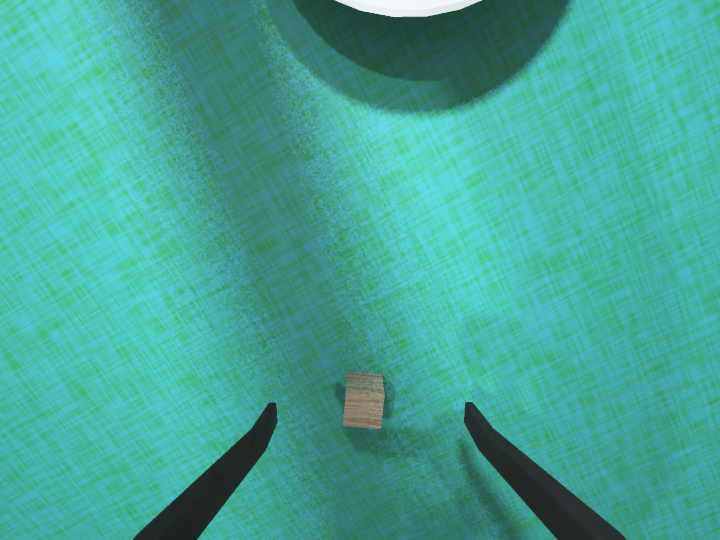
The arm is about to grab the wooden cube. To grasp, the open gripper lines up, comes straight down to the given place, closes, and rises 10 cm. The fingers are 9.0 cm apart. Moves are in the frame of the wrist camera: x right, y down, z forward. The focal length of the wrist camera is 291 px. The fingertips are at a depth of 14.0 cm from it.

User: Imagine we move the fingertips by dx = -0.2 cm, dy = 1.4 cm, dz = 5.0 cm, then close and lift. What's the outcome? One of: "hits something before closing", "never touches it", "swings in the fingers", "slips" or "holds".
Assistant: holds
